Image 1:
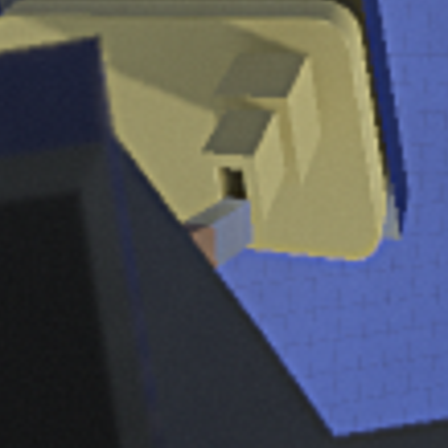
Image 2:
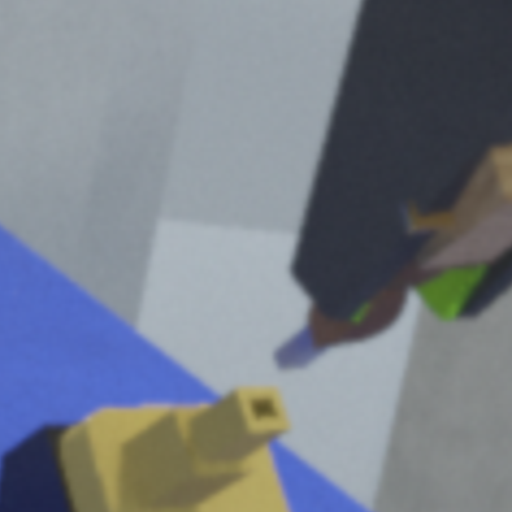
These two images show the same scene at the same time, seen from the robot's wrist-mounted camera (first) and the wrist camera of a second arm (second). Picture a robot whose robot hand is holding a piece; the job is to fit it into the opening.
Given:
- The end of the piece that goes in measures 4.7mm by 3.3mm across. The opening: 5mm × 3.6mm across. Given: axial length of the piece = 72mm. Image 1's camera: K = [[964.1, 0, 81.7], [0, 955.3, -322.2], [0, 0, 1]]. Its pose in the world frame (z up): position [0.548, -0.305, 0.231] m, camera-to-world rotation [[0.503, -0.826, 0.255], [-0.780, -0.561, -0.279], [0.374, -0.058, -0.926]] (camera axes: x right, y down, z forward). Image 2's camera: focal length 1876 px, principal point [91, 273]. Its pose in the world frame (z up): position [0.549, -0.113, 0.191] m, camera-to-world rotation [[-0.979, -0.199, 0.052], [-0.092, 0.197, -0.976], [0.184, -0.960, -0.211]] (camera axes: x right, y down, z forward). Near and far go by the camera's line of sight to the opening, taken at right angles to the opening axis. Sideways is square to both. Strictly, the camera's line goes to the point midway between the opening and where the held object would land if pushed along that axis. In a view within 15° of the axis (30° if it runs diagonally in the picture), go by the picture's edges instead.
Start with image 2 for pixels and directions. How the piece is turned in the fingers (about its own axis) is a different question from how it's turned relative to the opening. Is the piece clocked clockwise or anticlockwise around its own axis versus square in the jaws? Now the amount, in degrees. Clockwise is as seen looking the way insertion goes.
Can't tell exactly from this view: somewhere between 11° clockwise and 21° anticlockwise. A closer look or another angle would help.
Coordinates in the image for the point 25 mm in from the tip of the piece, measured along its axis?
[360, 304]
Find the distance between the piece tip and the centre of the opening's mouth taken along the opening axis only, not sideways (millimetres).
9
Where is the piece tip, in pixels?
[288, 360]
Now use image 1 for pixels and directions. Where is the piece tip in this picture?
[239, 219]
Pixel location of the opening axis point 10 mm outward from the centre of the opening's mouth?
[209, 230]
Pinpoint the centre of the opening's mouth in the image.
[231, 186]
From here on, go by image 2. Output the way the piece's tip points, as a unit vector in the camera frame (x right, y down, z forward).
[-0.32, 0.36, 0.88]
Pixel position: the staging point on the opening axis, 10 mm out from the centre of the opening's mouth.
[305, 381]
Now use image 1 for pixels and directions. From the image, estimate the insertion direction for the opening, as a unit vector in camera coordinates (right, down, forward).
[0.41, -0.06, 0.91]
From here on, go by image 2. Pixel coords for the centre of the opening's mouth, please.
[264, 408]
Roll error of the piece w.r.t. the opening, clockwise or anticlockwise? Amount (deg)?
Unclear from this view: somewhere between 14° clockwise and 18° anticlockwise. I'd look again from closer, or from another side.
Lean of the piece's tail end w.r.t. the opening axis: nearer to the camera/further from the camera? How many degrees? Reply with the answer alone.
18° nearer
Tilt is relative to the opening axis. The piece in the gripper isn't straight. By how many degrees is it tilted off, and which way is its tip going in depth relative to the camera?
18°, tip away from the camera
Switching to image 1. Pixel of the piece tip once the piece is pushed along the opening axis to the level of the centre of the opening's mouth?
[258, 179]
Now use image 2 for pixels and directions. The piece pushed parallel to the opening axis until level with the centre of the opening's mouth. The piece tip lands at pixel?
[250, 385]
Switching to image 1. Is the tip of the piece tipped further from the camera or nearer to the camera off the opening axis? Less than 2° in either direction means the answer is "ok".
further
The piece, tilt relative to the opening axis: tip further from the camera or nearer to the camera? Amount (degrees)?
13° further
